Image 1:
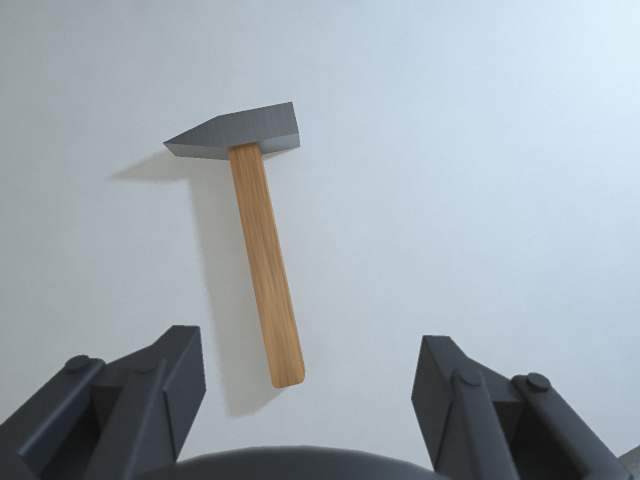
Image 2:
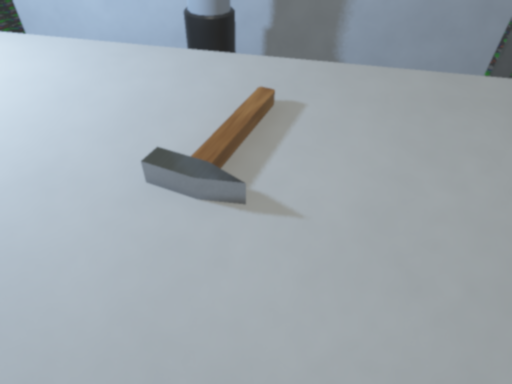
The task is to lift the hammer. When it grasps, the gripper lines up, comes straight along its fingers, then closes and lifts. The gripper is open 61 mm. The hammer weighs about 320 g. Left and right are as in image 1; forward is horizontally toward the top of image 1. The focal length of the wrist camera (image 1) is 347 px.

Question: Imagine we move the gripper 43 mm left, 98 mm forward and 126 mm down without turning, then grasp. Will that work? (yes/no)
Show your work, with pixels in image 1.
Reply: Open fingertips: (204, 175) and (294, 179)
Their height above the table: 10 mm
Way in: clear.
The fingers overlap it by 14 mm from their tips.
Width at the pads: 27 mm
Once gripped, the pads press on it head-on.
Weight: about 320 g
Center of mass: (248, 147)
The pads can hold that.
Answer: yes
